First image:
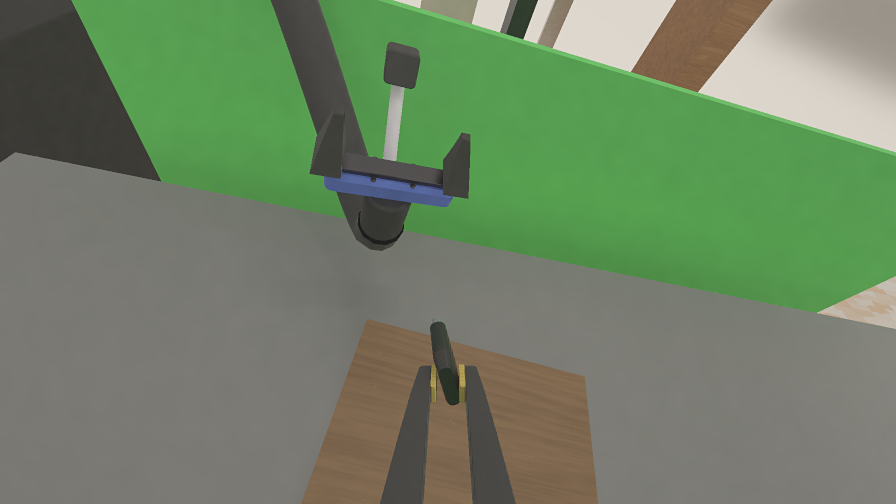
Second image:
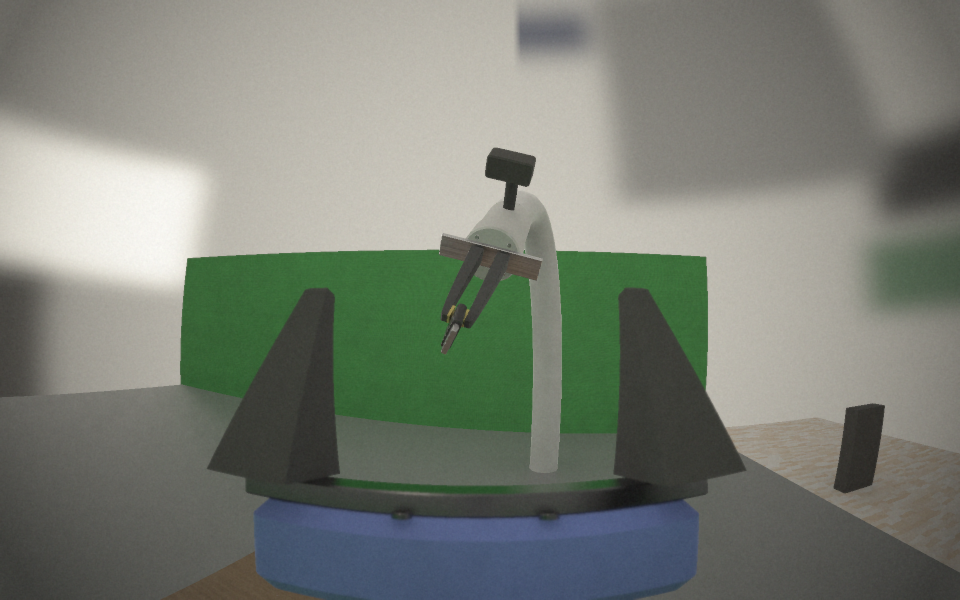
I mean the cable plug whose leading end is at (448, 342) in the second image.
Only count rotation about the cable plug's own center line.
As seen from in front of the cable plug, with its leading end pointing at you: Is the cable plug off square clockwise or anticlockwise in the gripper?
clockwise
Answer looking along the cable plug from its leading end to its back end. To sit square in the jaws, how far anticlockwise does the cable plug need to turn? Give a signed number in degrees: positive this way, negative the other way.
+13.8
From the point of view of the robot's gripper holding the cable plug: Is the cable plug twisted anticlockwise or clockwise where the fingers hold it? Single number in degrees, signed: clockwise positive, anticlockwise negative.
-13.8
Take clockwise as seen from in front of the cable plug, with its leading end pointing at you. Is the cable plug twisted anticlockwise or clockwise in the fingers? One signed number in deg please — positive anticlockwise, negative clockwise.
-13.8
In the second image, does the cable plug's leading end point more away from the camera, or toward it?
toward
